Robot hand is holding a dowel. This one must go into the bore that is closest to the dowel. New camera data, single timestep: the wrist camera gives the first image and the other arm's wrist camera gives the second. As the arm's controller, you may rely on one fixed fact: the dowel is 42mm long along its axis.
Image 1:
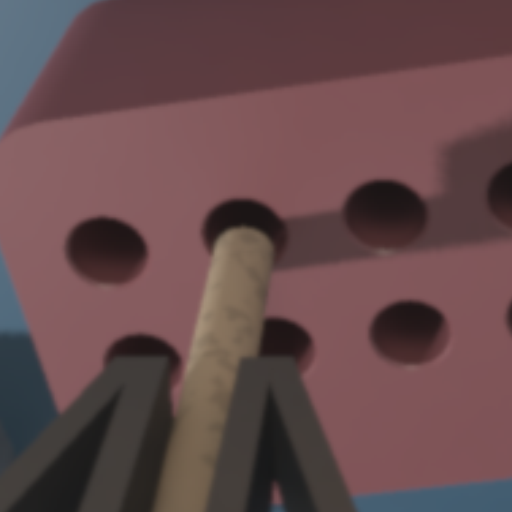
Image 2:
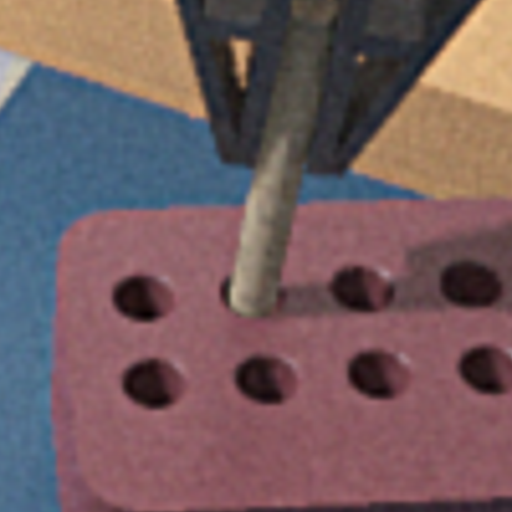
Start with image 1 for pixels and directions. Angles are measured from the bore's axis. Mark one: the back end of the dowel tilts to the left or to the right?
right
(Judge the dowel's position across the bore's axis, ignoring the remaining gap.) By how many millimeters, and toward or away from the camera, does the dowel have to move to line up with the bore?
1 mm toward the camera.
